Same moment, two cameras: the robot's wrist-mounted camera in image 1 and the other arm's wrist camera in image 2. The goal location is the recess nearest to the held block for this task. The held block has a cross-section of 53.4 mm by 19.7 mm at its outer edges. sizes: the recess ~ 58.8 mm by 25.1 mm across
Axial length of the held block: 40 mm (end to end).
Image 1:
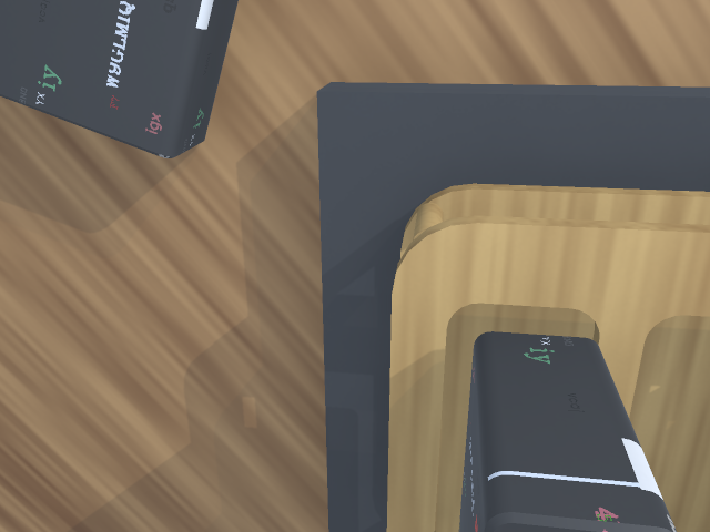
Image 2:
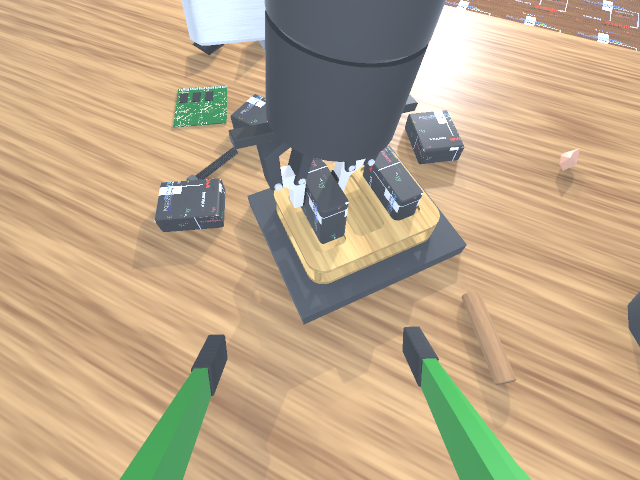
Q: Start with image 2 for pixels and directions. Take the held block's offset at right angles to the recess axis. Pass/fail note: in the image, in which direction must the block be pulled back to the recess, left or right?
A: Left
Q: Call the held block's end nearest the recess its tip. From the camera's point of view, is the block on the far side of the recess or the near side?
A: The far side
